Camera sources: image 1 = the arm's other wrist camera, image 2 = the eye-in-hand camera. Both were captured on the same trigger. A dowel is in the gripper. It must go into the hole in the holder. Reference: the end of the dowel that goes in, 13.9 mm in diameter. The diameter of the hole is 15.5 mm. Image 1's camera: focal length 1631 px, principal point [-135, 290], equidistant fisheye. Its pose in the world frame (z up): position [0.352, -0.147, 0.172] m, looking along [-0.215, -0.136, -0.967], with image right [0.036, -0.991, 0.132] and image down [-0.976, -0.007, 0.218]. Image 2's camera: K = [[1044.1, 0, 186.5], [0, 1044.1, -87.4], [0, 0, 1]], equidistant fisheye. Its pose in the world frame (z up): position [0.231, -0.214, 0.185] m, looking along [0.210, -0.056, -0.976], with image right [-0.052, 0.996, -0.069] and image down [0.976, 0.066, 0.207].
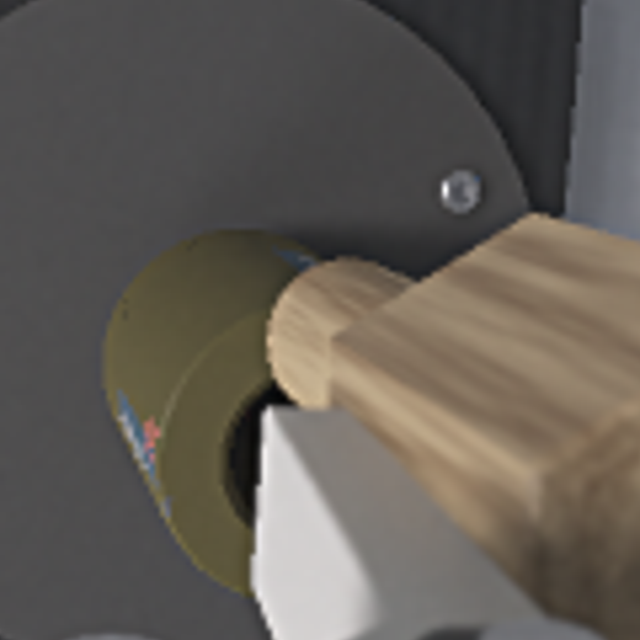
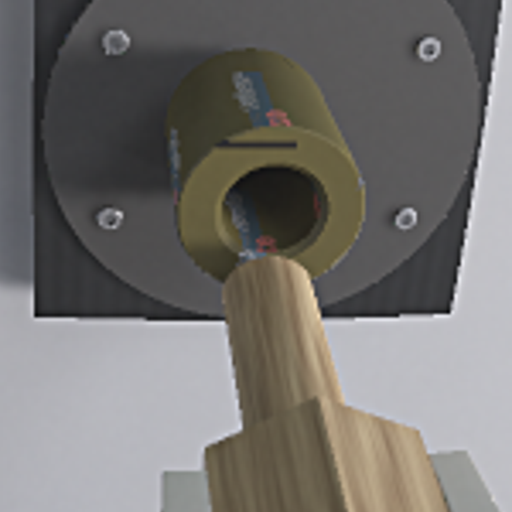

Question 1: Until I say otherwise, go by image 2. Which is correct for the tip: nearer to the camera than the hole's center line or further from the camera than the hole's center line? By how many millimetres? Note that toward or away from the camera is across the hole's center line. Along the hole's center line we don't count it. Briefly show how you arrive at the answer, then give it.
Image 2: tip at [266, 292], hole at [272, 213]
Image 1: tip at [344, 338], hole at [314, 456]
Let g be the gap along the axis, d the offset away from image 2's camera, and s the offset to the right in image 2
s ≈ -3.9 mm
In image 2 it looks 11.7 mm out along the axis: 0.5 g + 0.87 d + 0.02 s = 11.7
In image 1 it looks -6.1 mm out along the axis: 0.41 g - 0.82 d - 0.41 s = -6.1
Solving: g = 3.9 mm, d = 11.3 mm
Answer: further, 11.3 mm

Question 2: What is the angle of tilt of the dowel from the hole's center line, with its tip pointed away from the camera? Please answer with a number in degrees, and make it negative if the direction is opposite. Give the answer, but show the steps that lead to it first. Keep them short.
If it were straight, the dowel would be seen about 34° from end-on
It's seen about 38° from end-on
Its back end leans 38 - 34 = 4° further from the camera, so its tip points nearer to the camera
Answer: -4
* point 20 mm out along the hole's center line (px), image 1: [379, 534]
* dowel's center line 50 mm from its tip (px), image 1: [580, 490]
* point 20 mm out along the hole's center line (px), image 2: [292, 282]
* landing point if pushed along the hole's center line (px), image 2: [263, 279]
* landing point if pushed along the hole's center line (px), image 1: [332, 327]
